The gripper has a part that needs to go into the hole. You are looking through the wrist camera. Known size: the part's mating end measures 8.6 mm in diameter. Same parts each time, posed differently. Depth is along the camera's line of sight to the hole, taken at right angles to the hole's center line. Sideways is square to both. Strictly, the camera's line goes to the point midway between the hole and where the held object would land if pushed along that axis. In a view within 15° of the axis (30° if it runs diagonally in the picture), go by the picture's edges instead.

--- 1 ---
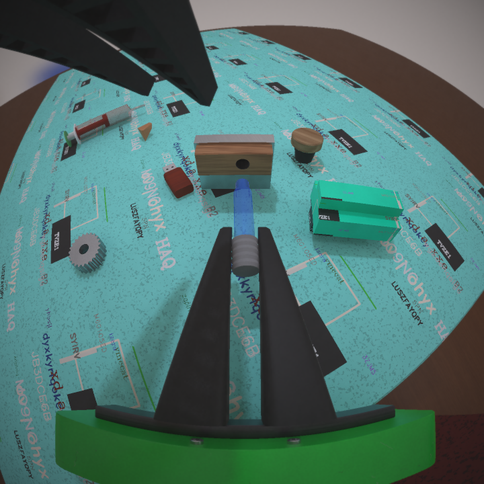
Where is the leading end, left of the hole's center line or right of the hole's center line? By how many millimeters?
Left, 0.1 mm

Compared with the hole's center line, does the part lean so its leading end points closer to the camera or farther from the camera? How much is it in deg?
0°
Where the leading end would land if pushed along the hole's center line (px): (242, 161)
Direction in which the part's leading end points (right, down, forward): [-0.04, -0.83, 0.55]

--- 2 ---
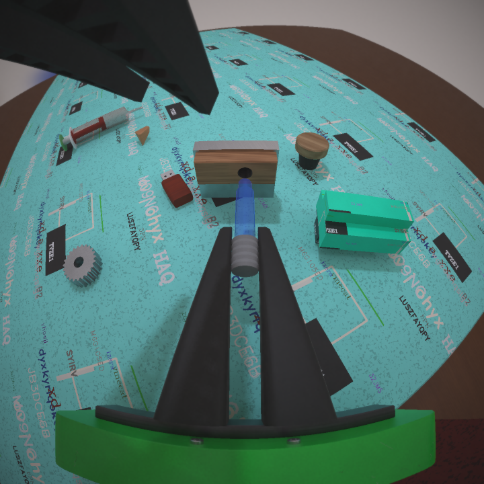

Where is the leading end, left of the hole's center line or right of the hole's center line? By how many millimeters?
0.0 mm

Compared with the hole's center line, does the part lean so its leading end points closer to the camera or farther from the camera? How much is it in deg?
0°
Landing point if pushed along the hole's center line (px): (245, 173)
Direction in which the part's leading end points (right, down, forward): [0.00, -0.84, 0.55]

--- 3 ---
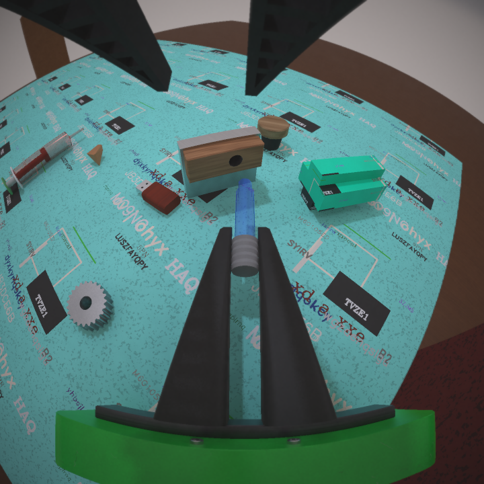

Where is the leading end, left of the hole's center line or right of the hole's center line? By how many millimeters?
Left, 2.2 mm

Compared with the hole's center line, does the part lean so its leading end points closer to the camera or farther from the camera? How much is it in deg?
Farther, 9°
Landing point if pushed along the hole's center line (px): (234, 164)
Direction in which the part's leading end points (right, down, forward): [0.00, -0.84, 0.55]

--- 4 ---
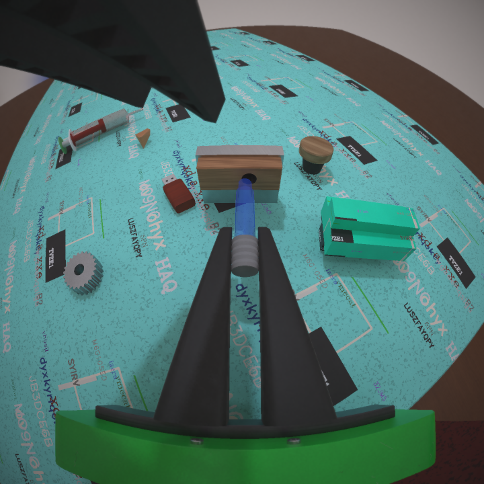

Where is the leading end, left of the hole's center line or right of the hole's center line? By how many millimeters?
Left, 2.7 mm

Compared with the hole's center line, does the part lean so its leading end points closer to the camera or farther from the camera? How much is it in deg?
0°
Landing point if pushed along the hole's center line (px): (245, 179)
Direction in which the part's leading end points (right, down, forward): [0.00, -0.84, 0.55]

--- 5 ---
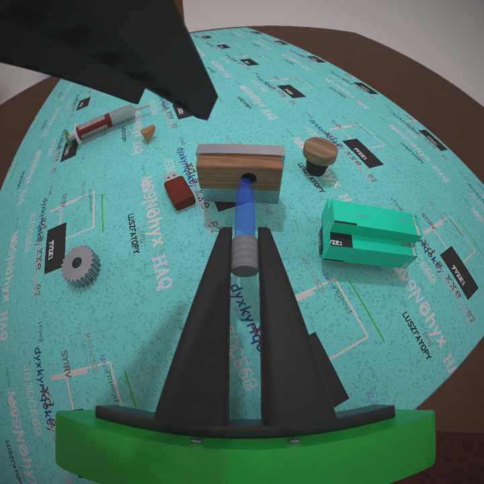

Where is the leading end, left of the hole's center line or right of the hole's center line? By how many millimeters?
Left, 2.3 mm

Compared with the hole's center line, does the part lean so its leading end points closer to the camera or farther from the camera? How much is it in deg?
0°
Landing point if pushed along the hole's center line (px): (245, 180)
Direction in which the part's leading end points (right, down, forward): [0.00, -0.84, 0.55]

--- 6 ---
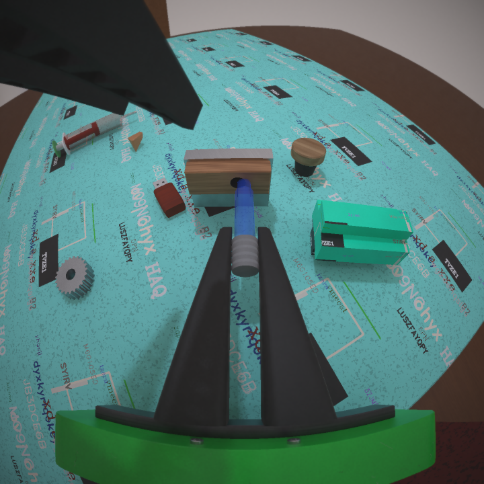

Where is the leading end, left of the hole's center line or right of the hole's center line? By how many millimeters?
Right, 4.1 mm

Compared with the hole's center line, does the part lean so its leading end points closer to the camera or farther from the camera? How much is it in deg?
0°
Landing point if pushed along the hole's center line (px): (244, 182)
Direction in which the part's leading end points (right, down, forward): [-0.02, -0.84, 0.55]

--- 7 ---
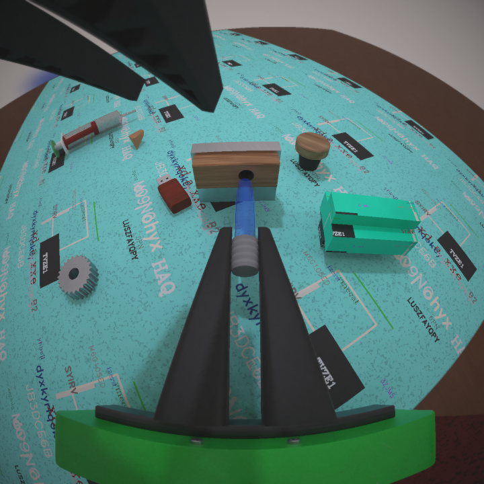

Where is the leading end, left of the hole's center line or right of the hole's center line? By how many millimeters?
Left, 1.0 mm

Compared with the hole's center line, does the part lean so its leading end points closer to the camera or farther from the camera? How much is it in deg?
0°
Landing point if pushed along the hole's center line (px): (244, 180)
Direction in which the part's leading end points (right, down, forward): [0.00, -0.84, 0.55]

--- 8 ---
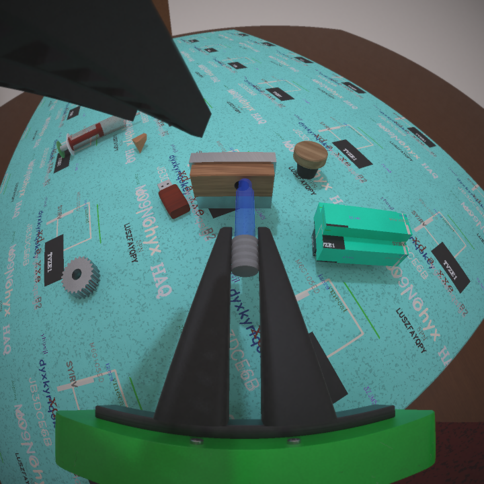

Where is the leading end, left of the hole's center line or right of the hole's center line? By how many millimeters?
Right, 2.1 mm

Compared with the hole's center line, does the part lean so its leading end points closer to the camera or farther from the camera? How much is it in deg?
0°
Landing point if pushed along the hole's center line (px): (245, 181)
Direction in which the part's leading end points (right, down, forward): [0.00, -0.84, 0.55]
